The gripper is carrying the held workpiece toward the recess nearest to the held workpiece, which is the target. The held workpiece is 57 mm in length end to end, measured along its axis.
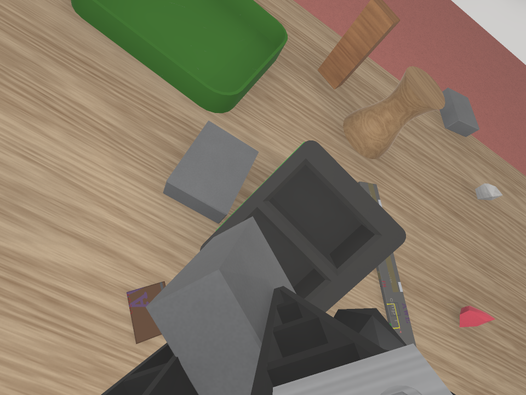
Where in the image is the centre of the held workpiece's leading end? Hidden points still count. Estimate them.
(257, 270)

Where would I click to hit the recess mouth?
(273, 264)

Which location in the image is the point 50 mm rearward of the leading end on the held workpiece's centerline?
(235, 351)

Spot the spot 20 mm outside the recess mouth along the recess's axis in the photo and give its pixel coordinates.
(271, 280)

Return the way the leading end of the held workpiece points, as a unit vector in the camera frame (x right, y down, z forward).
[0.09, -0.12, 0.99]

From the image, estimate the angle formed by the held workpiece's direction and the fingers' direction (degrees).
2.7°

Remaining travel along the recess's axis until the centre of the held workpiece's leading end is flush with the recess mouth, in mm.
24.4 mm

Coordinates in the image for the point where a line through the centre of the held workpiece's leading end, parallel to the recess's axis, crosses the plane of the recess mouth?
(262, 252)

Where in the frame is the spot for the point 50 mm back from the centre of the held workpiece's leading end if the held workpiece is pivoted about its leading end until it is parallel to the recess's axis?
(238, 347)

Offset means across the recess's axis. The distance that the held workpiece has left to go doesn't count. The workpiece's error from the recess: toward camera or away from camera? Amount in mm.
Toward camera, 5.0 mm.

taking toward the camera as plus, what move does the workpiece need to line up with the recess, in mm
-5.0 mm

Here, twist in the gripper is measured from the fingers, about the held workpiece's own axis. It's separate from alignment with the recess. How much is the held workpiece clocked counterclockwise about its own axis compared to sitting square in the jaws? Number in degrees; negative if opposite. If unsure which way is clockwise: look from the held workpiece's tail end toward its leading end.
8.1

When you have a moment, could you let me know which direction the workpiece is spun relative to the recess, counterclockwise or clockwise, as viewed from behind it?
Clockwise

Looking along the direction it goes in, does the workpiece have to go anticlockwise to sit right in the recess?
Yes
